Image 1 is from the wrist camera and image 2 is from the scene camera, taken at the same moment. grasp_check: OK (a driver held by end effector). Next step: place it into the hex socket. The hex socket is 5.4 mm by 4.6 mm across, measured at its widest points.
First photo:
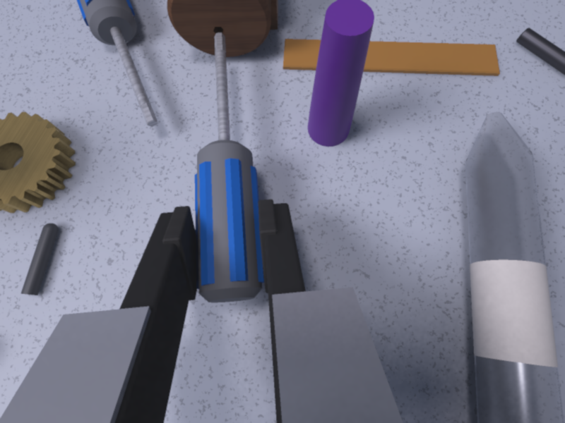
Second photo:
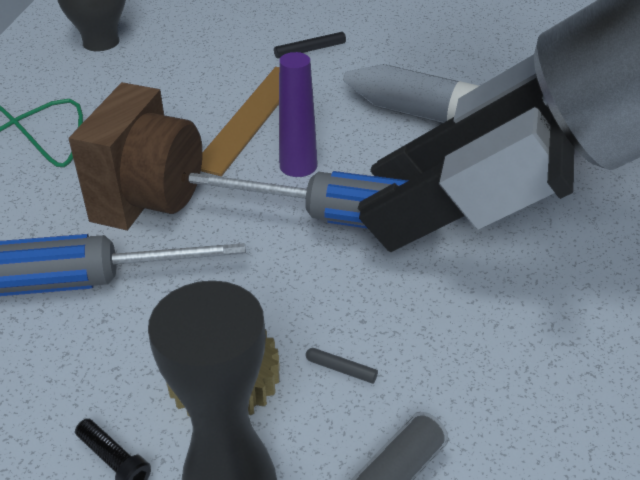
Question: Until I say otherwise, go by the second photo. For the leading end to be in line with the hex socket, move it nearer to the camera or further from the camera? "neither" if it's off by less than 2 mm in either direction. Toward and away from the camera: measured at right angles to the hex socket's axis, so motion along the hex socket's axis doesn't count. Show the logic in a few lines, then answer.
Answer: The second photo: leading end at (190, 177), hex socket at (183, 177)
The first photo: leading end at (219, 36), hex socket at (218, 30)
Let g be the gap along the axis, d the offset away from the second photo's camera, and s the offset downward in the second photo
s ≈ -0.3 mm
In the second photo it looks 3.0 mm out along the axis: 0.92 g + 0.4 d = 3.0
In the first photo it looks 0.5 mm across the axis (right is positive): 0.9 d - 0.44 s = 0.5
Solving: g = 3.1 mm, d = 0.4 mm
Answer: neither

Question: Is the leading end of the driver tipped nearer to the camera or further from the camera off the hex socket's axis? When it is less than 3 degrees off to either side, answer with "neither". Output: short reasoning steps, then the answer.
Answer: Leading end at (190, 177)
50 mm back along its center line: (291, 191)
If it were straight, that would be at (288, 198)
The difference has a component of 2.1 px further from the camera
At about 0.62 px/mm, that's 2.1 / 0.62 = 3.4 mm
Its rear end leans asin(3.4 / 50) = 4° that way, so its leading end points nearer to the camera
Answer: Nearer

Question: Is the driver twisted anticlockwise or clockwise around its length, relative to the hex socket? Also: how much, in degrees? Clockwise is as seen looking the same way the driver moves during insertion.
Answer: Clockwise, 3 degrees

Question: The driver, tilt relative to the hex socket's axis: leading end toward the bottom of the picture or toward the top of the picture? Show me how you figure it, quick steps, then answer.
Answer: Leading end at (190, 177)
50 mm back along its center line: (291, 191)
If it were straight, that would be at (288, 198)
The difference has a component of 7.1 px toward the top of the picture
At about 2.15 px/mm, that's 7.1 / 2.15 = 3.3 mm
Its rear end leans asin(3.3 / 50) = 4° that way, so its leading end points toward the bottom of the picture
Answer: Down

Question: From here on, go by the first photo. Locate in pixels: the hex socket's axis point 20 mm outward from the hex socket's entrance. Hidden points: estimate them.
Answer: (216, 66)

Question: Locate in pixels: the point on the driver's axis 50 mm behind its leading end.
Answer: (223, 131)

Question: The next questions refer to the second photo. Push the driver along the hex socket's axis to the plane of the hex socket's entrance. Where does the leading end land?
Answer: (184, 176)

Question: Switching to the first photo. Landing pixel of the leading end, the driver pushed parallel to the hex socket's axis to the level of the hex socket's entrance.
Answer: (220, 30)
